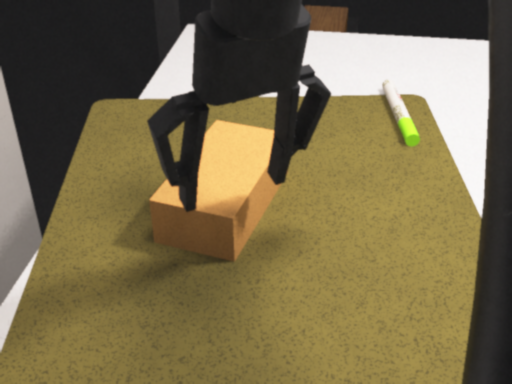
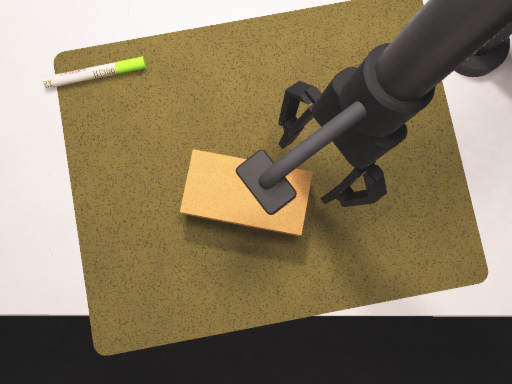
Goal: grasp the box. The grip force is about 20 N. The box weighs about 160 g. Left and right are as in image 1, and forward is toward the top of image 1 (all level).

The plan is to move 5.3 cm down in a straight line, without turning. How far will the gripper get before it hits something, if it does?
All the way
